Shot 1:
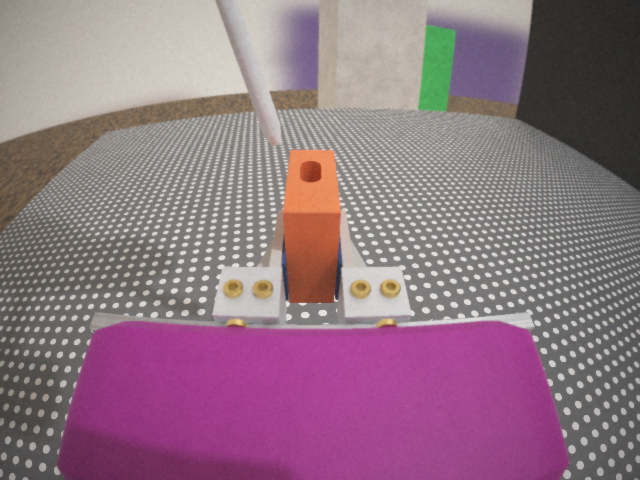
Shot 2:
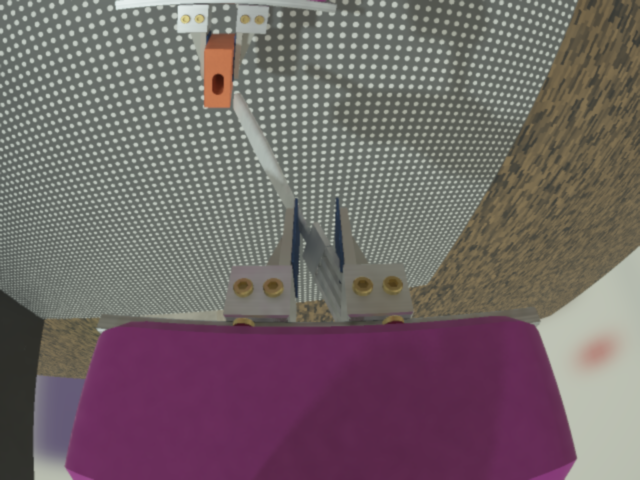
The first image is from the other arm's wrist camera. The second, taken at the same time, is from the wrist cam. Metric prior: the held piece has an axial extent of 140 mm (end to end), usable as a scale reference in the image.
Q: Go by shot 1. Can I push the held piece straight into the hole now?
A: Not yet. Tilt the held piece's tail end 16 degrees right and 5 degrees towards the camera, pivoting on its leading end. Twist it 2 degrees counterclockwise, as seen from its tail end. Move the held piece 10.4 mm right and 5.9 mm towards the camera. Then push it straight in.
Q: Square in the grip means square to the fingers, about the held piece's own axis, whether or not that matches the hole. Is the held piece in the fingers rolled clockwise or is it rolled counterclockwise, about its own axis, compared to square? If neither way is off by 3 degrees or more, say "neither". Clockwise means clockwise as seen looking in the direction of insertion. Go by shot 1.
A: Clockwise
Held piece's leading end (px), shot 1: [276, 141]
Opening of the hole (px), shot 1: [310, 171]
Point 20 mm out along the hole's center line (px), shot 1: [310, 111]
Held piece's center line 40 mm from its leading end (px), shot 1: [234, 21]
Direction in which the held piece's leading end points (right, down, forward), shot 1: [0.26, 0.75, 0.60]
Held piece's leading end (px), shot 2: [235, 98]
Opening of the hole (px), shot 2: [217, 84]
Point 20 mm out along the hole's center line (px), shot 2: [214, 98]
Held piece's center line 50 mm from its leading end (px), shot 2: [262, 150]
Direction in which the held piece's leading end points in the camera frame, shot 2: [-0.42, -0.76, 0.50]
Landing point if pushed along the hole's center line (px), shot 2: [236, 93]
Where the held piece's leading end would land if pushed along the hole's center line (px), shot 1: [277, 163]
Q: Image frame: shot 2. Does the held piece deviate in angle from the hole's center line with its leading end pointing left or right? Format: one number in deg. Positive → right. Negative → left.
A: -16
